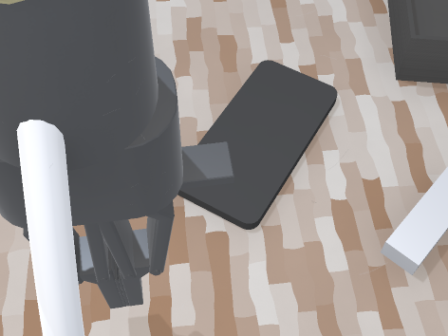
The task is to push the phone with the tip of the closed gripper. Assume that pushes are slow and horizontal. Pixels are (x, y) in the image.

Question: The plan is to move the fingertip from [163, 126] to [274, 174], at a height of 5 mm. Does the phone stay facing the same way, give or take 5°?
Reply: No.
